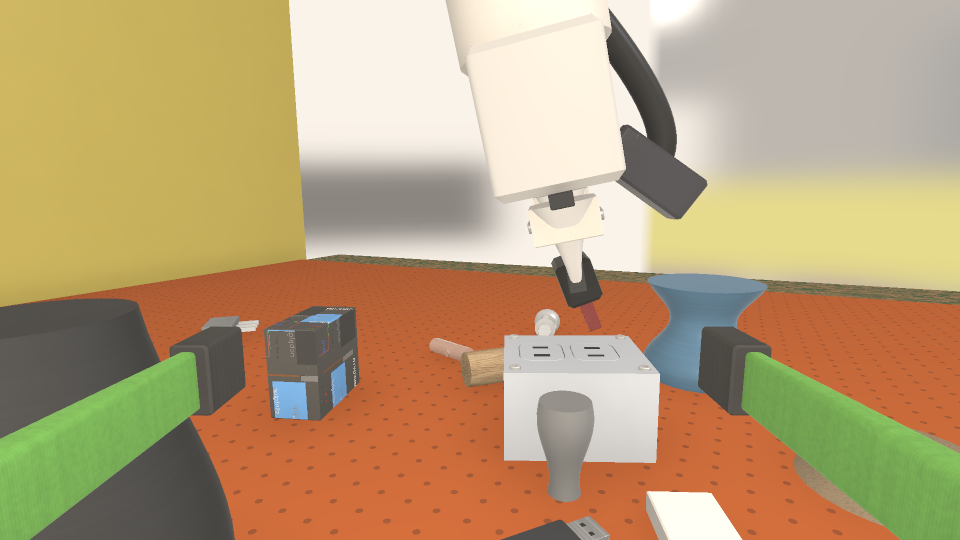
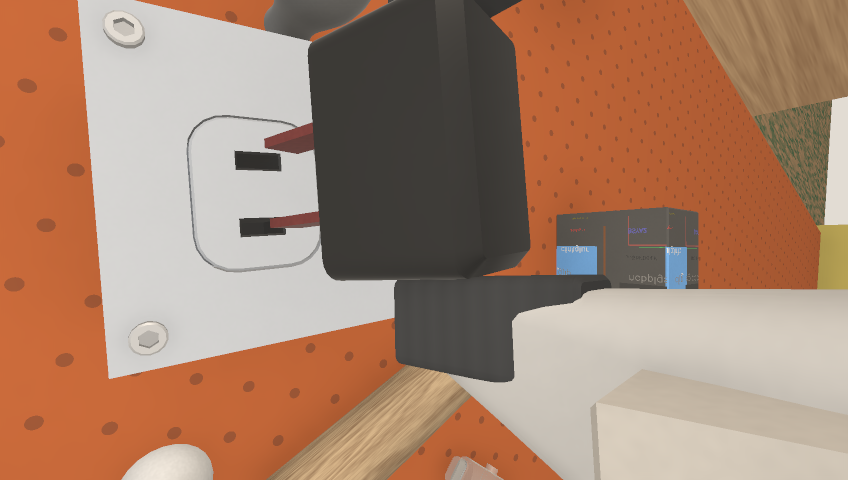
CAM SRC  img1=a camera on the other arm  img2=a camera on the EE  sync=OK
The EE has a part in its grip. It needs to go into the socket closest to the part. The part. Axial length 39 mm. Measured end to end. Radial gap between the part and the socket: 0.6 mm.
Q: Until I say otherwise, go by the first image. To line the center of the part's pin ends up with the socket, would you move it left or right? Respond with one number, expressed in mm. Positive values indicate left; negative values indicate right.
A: -0.2
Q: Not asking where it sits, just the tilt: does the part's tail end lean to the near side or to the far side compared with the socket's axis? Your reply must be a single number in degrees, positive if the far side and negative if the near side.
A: -6.0
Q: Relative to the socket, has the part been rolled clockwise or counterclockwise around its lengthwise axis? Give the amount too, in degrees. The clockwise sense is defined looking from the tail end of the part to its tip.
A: clockwise, 1.1°
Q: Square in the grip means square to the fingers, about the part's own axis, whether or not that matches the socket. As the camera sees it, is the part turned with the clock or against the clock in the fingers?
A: against
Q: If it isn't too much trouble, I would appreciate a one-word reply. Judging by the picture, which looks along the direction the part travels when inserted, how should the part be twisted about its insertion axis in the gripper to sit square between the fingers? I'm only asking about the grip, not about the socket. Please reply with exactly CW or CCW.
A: CW
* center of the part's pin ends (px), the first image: [593, 325]
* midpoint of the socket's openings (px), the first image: [593, 351]
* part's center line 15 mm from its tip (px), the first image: [584, 299]
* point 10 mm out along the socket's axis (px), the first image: [594, 333]
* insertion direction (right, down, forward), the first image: [0.01, 0.99, 0.15]
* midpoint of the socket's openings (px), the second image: [261, 194]
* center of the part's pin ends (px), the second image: [282, 185]
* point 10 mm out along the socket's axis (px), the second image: [274, 188]
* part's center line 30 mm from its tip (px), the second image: [436, 151]
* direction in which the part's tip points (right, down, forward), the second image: [-0.84, 0.07, 0.54]
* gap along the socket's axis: 14.3 mm
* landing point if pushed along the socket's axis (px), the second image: [262, 194]
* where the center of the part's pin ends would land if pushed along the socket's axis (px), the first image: [593, 351]
